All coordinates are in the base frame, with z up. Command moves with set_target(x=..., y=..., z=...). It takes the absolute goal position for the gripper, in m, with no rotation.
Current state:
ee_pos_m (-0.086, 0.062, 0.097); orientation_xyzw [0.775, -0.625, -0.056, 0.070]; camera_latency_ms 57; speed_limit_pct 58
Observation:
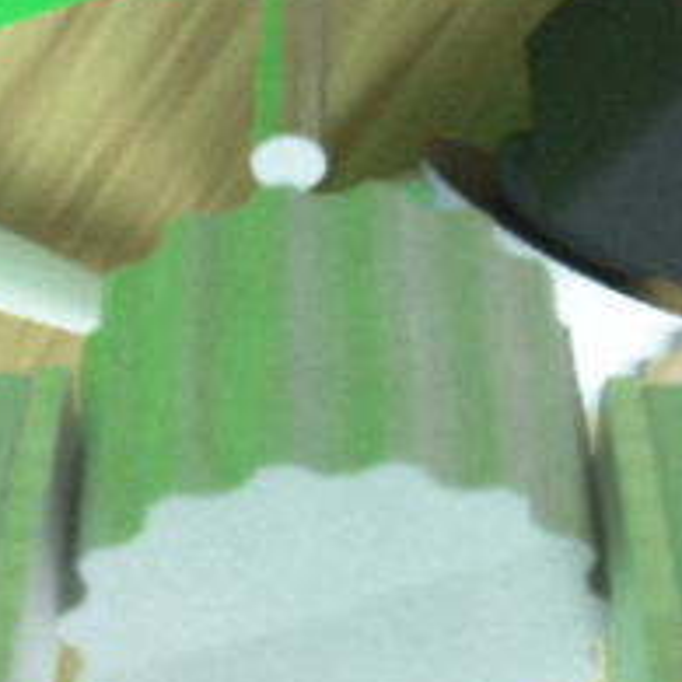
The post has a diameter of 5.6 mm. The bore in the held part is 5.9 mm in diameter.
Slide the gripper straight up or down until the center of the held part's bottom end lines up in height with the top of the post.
set_target(x=-0.086, y=0.062, z=0.074)

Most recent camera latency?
57 ms
